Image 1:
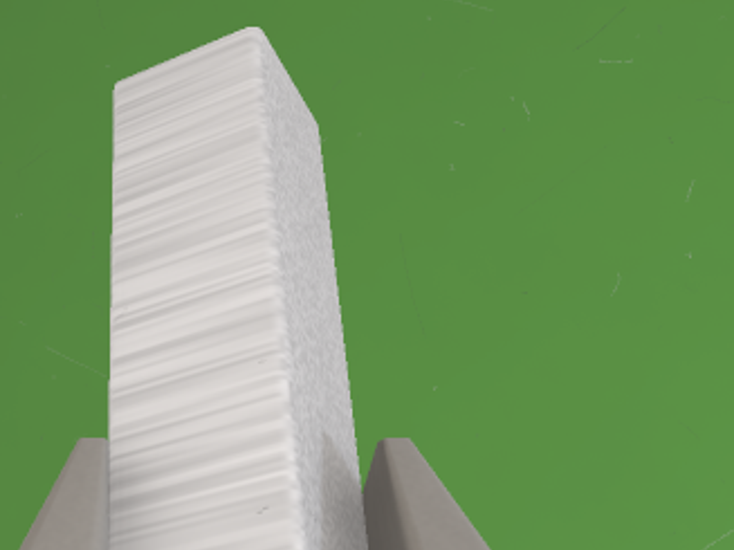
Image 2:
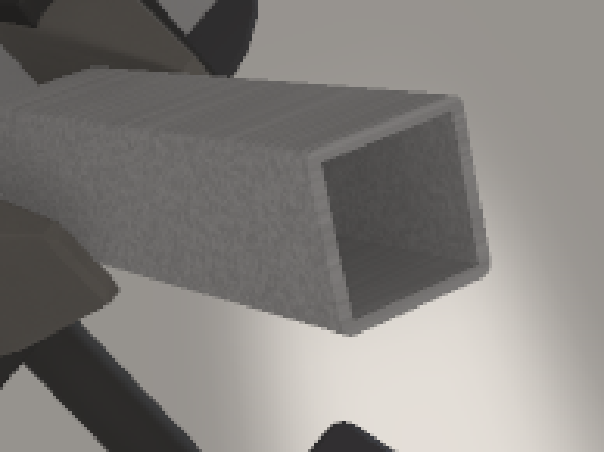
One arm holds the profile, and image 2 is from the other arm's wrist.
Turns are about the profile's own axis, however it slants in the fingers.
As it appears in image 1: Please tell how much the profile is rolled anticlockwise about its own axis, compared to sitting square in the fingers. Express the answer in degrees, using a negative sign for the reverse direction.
29
